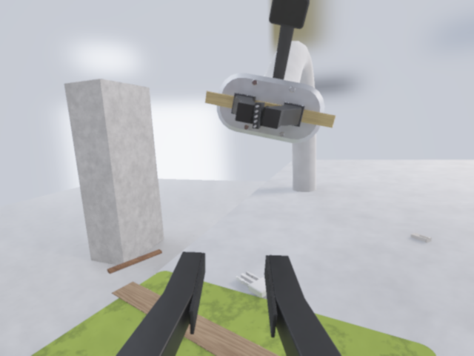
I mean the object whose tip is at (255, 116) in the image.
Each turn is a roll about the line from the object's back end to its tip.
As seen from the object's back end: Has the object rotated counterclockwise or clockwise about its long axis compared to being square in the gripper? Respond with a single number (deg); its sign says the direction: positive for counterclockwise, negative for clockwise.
-5

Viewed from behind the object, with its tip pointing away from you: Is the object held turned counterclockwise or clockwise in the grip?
clockwise

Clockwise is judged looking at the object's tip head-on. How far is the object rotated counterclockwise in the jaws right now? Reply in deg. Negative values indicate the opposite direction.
5
